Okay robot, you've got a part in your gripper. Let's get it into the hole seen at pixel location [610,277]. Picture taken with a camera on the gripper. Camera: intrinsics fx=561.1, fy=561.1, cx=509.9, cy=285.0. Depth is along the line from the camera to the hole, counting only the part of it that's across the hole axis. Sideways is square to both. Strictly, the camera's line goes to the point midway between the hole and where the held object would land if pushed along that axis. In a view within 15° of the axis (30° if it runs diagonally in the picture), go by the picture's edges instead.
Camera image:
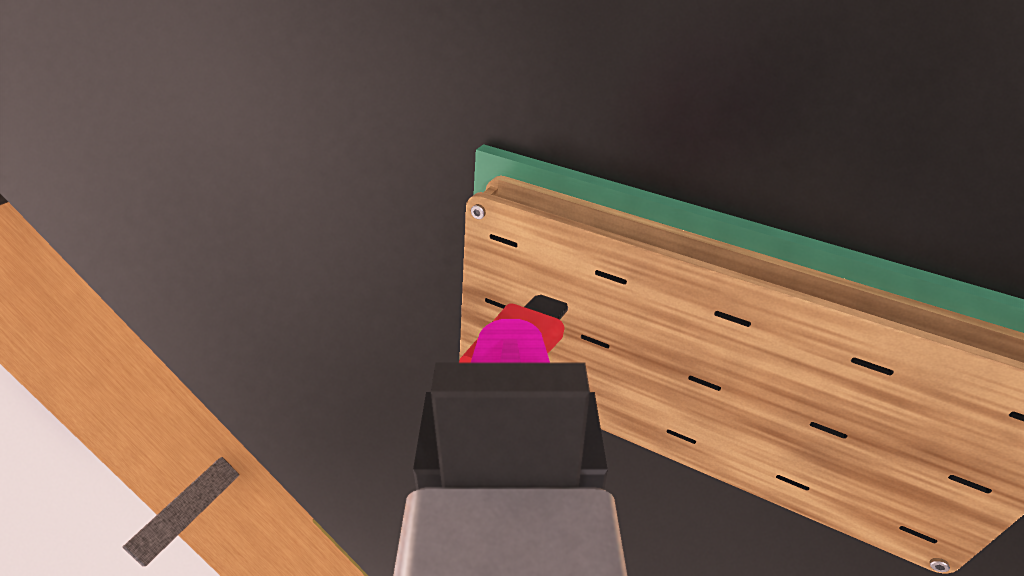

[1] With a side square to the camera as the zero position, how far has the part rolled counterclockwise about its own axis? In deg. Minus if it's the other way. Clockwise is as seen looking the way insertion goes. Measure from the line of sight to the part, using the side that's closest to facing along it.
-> 27.9
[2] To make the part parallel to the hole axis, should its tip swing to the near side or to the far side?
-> near side
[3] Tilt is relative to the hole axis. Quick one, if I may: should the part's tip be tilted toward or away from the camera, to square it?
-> Toward
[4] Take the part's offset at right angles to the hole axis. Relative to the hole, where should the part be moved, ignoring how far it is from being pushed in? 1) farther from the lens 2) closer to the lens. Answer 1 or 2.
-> 1
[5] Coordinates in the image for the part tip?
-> (553, 300)
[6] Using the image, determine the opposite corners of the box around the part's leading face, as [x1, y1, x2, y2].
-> [539, 294, 567, 307]
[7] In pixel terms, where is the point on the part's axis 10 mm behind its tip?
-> (540, 314)
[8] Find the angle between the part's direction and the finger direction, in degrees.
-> 27.2
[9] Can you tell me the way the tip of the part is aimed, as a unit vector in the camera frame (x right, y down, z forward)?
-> [0.42, -0.36, 0.83]
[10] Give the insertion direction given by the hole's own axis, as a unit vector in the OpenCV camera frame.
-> [0.44, -0.52, 0.73]
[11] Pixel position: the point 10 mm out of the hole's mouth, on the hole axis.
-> (601, 293)
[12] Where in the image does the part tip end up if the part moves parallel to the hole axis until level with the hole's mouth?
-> (584, 255)
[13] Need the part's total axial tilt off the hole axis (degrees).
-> 10.7
